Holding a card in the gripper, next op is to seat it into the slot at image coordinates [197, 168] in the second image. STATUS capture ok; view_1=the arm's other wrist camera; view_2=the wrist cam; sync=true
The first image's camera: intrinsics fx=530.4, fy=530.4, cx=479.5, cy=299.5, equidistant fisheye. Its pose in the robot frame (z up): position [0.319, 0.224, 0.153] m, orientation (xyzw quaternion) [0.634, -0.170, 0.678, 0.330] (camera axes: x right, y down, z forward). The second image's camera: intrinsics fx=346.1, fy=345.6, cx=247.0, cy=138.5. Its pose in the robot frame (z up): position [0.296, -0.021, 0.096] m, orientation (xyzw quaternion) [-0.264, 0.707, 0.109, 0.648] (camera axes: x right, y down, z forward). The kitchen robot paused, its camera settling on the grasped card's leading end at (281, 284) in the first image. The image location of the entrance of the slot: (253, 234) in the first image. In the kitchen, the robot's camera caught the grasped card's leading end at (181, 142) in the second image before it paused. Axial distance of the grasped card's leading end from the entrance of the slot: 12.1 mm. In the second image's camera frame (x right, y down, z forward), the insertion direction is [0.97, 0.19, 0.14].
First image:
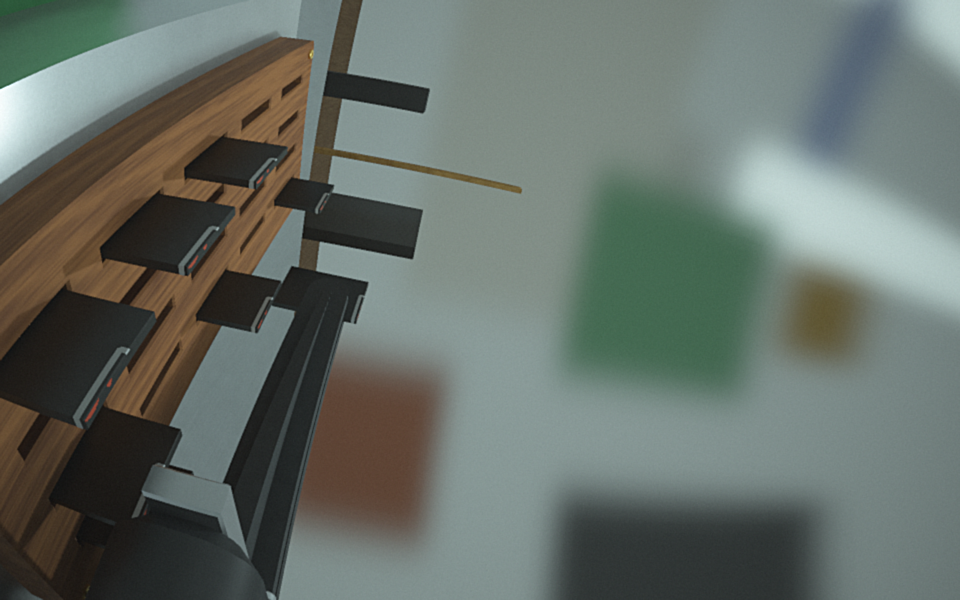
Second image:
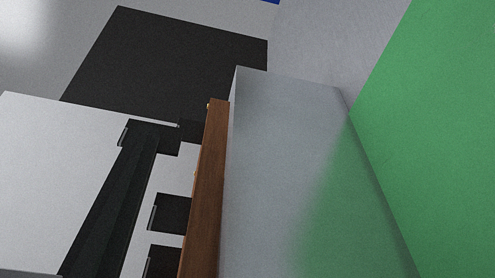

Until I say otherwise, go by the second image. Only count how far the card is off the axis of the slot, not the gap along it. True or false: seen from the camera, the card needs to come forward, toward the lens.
False
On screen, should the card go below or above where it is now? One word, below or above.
below
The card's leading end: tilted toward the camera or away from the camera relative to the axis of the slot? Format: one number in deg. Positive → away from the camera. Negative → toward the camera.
+1
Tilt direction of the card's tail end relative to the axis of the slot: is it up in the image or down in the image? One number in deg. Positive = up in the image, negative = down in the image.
0
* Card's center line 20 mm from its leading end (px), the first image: (331, 295)
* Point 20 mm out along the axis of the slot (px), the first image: (304, 243)
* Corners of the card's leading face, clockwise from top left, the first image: (291, 265), (291, 269), (271, 306), (271, 301)
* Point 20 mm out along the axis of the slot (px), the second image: (164, 163)
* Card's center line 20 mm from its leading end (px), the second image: (145, 135)
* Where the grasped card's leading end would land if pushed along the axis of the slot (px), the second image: (202, 146)
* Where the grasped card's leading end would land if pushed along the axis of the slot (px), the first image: (252, 279)
